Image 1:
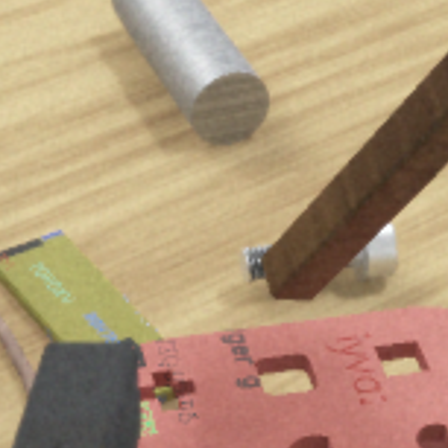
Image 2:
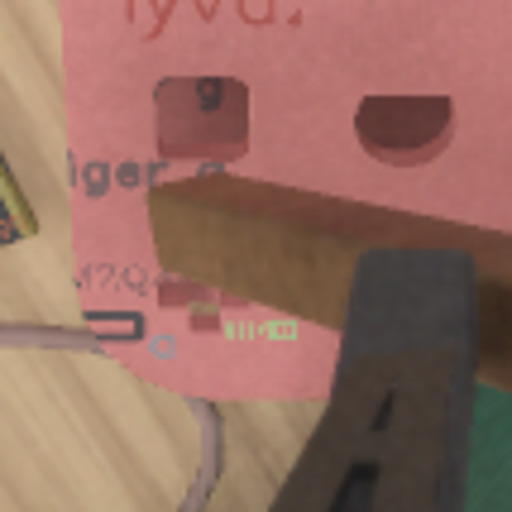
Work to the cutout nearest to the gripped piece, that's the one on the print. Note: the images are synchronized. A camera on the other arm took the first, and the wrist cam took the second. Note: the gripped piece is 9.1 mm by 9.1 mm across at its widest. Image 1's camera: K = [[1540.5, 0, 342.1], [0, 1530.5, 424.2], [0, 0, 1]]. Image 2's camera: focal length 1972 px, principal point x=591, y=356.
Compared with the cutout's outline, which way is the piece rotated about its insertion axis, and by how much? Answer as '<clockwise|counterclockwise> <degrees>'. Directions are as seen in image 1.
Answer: counterclockwise 5.5

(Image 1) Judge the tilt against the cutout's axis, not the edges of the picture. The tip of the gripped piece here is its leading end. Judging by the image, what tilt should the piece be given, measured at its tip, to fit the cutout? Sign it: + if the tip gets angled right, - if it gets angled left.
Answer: 26.8°

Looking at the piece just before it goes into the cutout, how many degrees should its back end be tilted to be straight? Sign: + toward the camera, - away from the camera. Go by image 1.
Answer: -14.7°

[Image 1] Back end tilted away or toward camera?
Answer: toward
